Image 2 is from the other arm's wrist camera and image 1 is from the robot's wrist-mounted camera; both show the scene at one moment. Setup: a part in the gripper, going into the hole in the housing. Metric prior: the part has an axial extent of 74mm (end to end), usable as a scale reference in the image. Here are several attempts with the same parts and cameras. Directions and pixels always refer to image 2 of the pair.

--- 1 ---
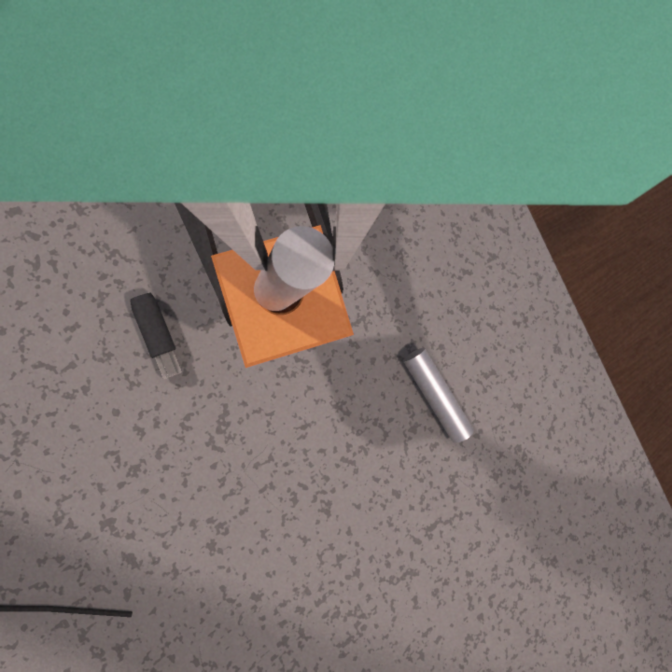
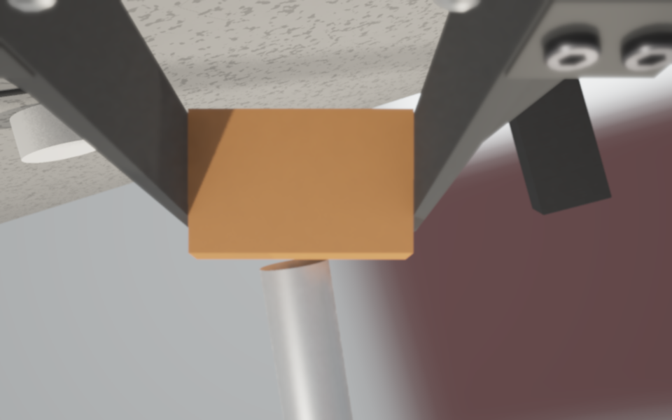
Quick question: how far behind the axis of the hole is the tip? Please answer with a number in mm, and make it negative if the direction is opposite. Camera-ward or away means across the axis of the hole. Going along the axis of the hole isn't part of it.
-0.5
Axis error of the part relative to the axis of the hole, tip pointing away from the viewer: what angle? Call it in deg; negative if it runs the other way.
-1.6
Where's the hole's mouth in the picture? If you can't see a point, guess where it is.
[301, 251]
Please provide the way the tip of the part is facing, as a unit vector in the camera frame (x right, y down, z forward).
[-0.15, -0.99, -0.05]
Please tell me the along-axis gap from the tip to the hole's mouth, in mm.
3.1

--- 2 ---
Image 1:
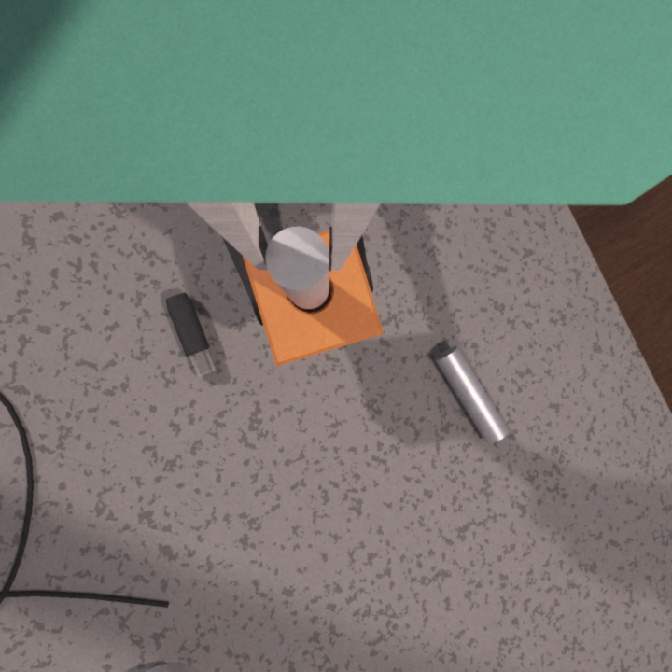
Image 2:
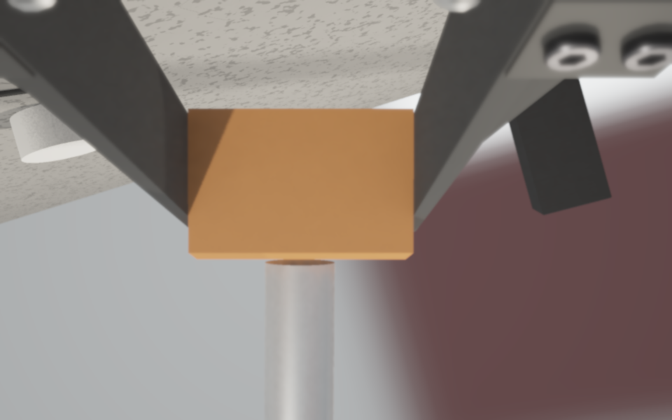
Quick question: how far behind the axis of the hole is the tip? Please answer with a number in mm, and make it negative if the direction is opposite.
-0.6
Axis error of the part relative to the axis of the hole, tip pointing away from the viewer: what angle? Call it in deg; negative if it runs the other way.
+0.1
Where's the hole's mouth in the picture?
[301, 251]
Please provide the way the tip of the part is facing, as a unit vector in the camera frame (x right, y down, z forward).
[0.01, -1.00, -0.01]
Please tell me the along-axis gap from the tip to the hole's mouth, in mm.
2.8

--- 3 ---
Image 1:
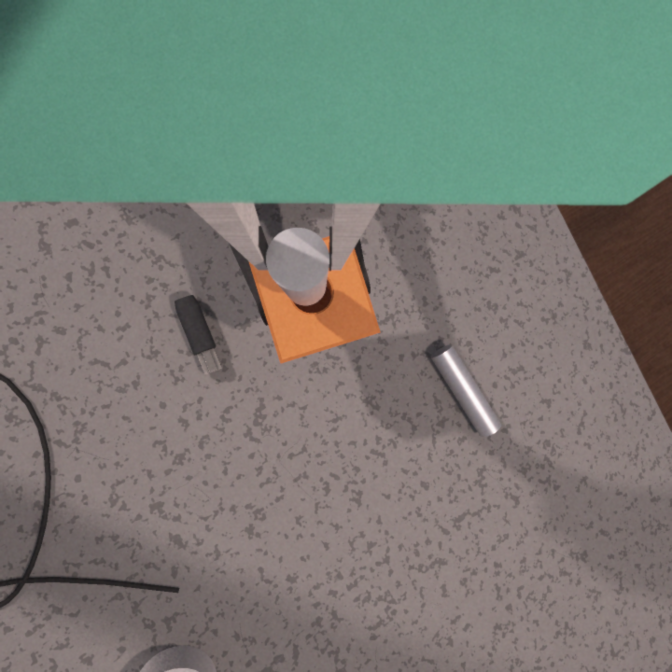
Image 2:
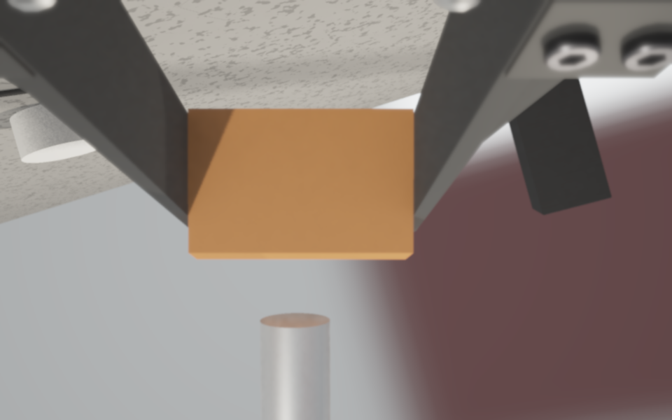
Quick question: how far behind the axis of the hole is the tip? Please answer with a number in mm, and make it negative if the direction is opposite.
-1.7
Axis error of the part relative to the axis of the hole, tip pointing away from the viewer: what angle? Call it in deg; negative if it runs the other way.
-1.7
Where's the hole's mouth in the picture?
[301, 251]
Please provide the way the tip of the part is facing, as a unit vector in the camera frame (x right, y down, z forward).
[0.00, -1.00, -0.05]
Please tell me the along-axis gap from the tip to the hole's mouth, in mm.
18.4
